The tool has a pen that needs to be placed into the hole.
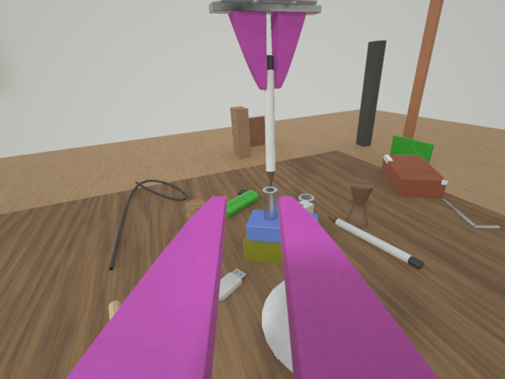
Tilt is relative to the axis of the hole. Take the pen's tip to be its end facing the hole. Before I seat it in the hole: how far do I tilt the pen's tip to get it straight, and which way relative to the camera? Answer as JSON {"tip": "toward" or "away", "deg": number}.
{"tip": "away", "deg": 8}

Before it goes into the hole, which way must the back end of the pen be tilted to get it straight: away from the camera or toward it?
The back end must be tilted 8° toward the camera.
